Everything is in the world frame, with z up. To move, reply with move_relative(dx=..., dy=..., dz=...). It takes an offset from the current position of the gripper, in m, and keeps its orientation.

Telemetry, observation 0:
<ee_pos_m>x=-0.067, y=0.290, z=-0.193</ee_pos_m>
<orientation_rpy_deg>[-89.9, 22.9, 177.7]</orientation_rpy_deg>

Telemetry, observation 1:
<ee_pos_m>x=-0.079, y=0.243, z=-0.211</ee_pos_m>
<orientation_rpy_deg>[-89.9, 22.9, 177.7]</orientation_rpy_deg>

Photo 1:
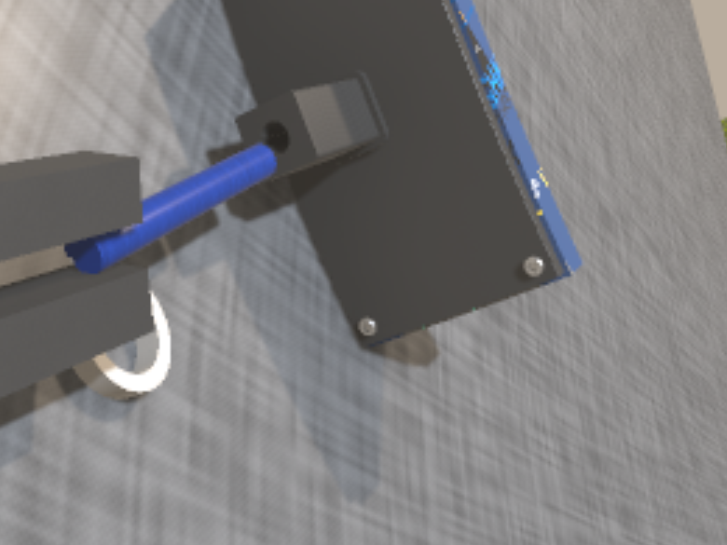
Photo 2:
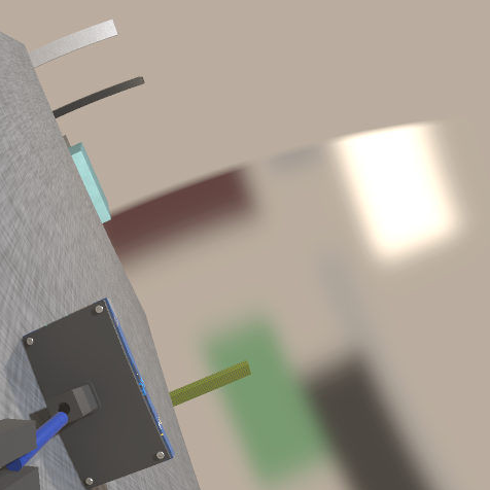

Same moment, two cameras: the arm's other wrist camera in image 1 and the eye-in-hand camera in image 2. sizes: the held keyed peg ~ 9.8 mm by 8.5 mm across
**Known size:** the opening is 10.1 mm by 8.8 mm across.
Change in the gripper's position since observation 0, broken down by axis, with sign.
x=-0.012, y=-0.047, z=-0.018
